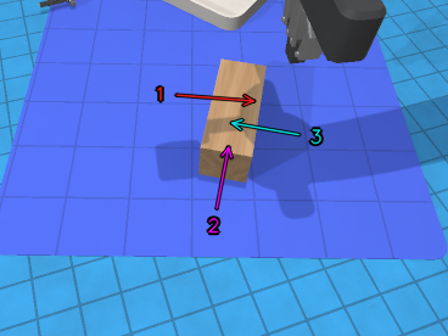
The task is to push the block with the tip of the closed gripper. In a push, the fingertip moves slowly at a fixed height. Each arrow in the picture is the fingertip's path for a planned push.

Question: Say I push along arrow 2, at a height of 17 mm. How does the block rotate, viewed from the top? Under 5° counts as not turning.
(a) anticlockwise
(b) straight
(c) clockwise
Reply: b
